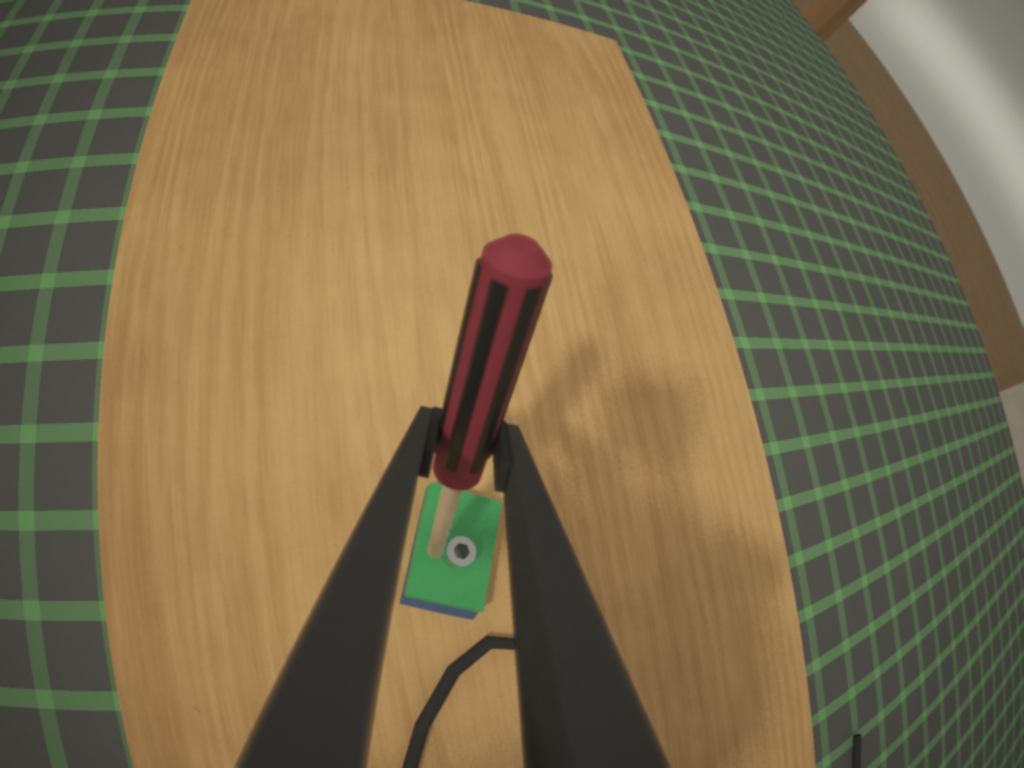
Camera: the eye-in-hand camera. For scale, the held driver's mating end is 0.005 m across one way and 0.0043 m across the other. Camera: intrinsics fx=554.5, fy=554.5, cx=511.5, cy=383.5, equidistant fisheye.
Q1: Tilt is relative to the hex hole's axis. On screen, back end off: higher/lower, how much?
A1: Higher, 20.9°

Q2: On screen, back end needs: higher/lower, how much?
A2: Lower, 20.9°

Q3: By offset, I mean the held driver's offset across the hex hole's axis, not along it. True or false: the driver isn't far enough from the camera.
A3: True

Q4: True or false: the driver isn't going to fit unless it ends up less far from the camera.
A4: False
